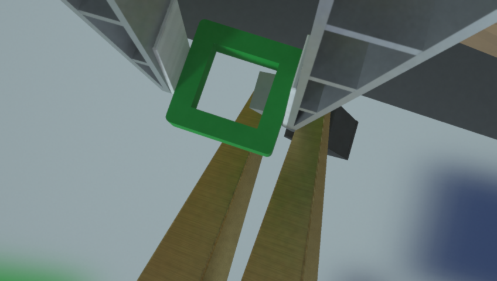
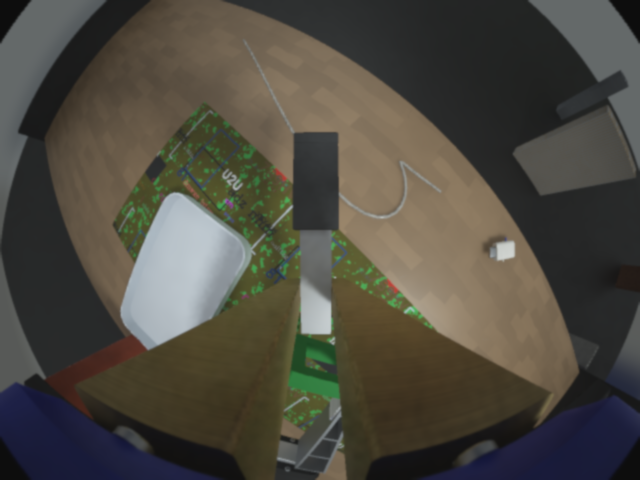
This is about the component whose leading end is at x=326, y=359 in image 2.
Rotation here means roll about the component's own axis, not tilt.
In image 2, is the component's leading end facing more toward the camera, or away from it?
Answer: toward

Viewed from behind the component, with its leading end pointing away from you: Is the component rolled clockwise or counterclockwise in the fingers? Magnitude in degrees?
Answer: clockwise, 2 degrees

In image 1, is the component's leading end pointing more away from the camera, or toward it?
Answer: away
